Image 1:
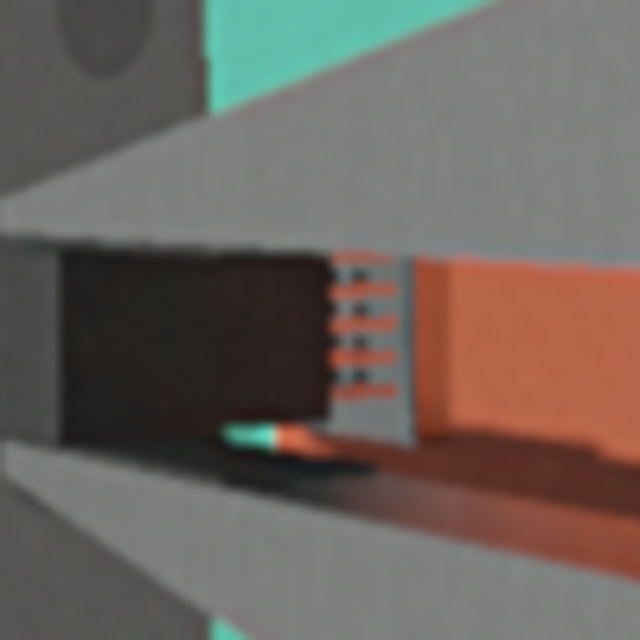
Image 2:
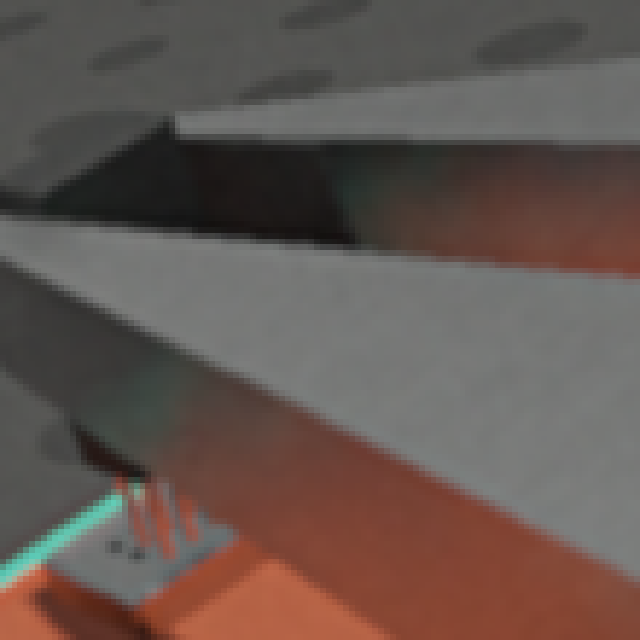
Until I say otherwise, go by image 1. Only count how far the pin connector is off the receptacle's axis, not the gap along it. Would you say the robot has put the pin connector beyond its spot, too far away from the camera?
No
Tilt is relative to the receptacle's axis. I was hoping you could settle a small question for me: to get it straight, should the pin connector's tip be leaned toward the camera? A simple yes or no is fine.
Yes
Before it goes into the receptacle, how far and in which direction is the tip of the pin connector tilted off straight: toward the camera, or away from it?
2.6° away from the camera
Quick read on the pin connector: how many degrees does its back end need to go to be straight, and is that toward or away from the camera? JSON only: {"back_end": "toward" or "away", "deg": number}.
{"back_end": "away", "deg": 2.6}
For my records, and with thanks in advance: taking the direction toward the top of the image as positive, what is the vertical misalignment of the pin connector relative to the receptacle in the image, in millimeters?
-0.9 mm
